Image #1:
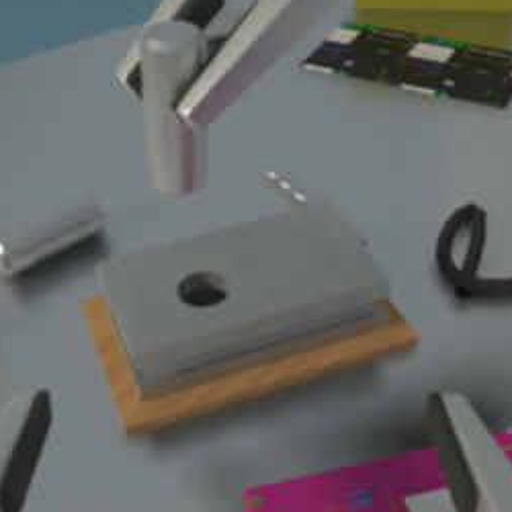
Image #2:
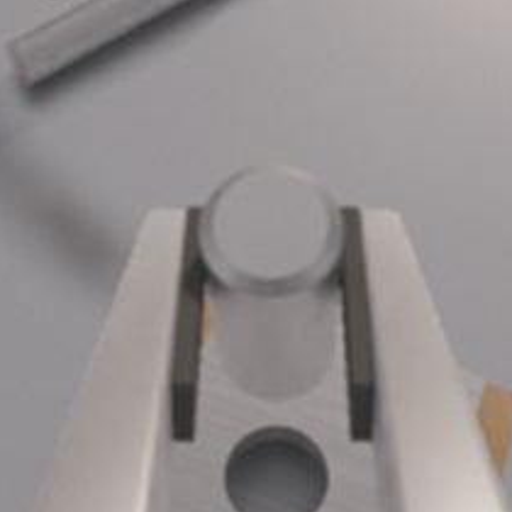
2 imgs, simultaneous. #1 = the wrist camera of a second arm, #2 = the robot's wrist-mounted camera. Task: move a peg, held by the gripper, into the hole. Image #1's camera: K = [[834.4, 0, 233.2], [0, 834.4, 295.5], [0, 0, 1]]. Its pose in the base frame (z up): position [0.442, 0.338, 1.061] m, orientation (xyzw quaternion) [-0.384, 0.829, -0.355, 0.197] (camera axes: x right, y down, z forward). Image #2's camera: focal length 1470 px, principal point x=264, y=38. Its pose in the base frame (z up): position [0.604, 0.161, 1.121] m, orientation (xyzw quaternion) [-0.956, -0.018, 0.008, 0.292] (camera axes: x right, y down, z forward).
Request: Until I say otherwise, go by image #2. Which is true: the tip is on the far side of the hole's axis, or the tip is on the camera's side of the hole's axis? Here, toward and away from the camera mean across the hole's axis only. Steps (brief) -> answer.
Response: Image #2: tip at x=276, y=345, hole at x=276, y=476
Image #1: tip at x=178, y=183, hole at x=203, y=288
Let g be the gap along the axis, d the offset away from image #2's camera, and s the offset to the right in image #2
s ≈ -0.1 mm
In image #2 it looks 17.0 mm out along the axis: 0.3 g + 0.95 d = 17.0
In image #1 it looks 29.1 mm out along the axis: 0.75 g - 0.38 d + 0.54 s = 29.1
Solving: g = 41.3 mm, d = 4.8 mm
Answer: far side
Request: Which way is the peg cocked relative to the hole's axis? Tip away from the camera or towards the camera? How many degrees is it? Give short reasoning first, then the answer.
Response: If it were straight, the peg would be seen about 22° from end-on
It's seen about 18° from end-on
Its upper end leans 22 - 18 = 4° towards the camera, so its tip points away from the camera
Answer: away, 4°
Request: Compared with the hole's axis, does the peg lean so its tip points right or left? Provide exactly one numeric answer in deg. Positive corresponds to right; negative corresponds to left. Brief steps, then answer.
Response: Tip at x=276, y=345
30 mm back along its center line: x=272, y=264
If it were straight, that would be at x=277, y=248
The difference has a component of 4.6 px left
At about 8.49 px/mm, that's 4.6 / 8.49 = 0.5 mm
Its upper end leans asin(0.5 / 30) = 1° that way, so its tip points right
Answer: 1
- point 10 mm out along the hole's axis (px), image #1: x=201, y=263
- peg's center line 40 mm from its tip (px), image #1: x=172, y=40
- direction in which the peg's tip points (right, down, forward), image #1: [-0.01, 0.76, 0.65]
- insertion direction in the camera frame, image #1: [0.05, 0.74, 0.67]
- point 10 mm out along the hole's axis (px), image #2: x=276, y=456
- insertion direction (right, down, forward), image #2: [0.00, 0.56, 0.83]
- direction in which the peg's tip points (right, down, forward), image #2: [0.02, 0.50, 0.87]
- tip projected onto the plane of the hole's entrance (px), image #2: x=275, y=446
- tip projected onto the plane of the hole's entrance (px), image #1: x=191, y=296
